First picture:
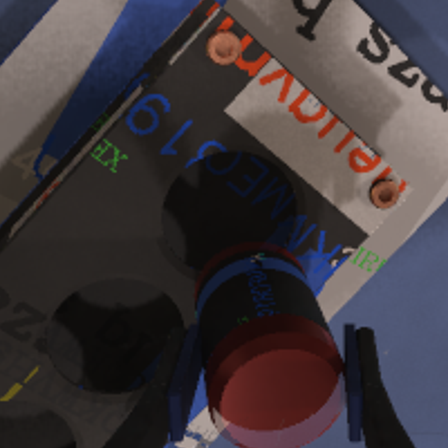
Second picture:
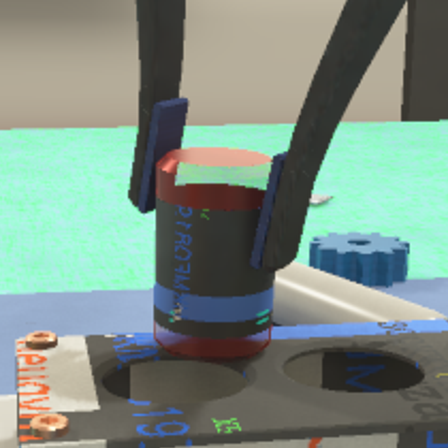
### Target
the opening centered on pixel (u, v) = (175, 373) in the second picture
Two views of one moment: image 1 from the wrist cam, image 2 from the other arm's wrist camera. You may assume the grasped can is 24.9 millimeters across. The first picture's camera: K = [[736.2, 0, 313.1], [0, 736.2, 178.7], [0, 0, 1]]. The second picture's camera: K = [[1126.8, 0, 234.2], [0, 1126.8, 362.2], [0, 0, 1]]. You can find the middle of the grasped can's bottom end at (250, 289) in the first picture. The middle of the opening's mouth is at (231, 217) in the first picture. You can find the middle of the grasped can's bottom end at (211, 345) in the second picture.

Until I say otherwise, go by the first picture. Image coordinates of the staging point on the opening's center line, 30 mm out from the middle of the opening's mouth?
(257, 284)
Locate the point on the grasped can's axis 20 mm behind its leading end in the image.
(263, 337)
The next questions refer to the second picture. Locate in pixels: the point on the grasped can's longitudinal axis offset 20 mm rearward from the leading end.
(215, 254)
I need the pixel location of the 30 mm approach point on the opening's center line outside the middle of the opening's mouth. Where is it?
(174, 225)
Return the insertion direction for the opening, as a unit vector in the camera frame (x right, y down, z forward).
[-0.01, 0.94, 0.33]
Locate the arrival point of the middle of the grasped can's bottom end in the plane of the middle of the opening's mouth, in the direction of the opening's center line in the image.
(211, 348)
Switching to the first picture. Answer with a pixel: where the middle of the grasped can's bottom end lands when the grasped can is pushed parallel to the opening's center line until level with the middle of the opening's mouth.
(249, 287)
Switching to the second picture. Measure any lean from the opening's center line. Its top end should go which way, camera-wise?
Away from the camera.
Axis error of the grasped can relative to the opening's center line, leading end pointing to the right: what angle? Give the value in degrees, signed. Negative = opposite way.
-2
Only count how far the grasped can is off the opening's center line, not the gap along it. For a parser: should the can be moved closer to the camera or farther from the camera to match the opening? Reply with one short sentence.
It should be moved closer to the camera.
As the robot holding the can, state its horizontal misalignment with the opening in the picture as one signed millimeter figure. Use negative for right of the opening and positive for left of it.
-8 mm
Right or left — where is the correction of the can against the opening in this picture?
Left
